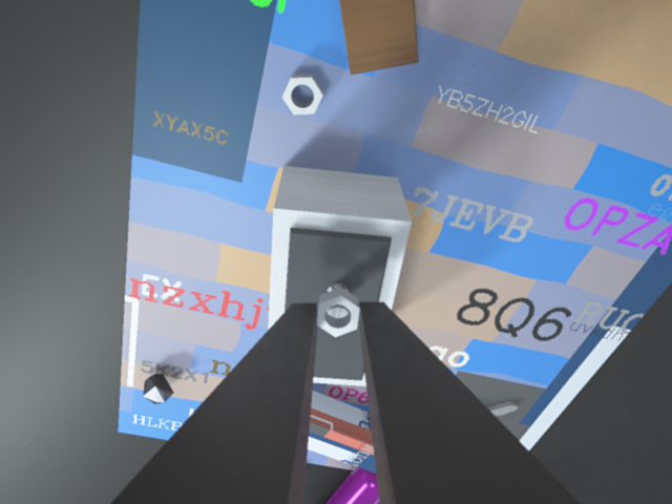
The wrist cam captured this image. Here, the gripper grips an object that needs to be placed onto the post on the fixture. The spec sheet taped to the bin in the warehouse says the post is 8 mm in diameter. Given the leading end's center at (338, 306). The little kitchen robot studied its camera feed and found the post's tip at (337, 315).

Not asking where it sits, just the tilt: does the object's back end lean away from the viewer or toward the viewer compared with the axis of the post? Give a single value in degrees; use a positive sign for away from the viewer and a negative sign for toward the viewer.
-12
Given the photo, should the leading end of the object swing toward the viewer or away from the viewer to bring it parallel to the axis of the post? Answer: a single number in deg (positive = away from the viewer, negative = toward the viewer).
-12
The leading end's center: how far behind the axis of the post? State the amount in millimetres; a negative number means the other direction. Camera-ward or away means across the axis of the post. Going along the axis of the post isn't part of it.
-6.9
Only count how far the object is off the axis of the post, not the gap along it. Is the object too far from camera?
No
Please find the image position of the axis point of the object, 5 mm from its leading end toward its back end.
(338, 313)
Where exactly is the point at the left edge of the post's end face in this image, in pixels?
(326, 315)
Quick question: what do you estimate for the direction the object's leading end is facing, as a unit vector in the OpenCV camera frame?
[0.01, -0.35, 0.94]
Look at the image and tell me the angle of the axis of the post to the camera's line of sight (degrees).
40°
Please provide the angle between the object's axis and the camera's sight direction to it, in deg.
27°
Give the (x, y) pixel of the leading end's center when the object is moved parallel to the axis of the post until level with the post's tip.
(338, 299)
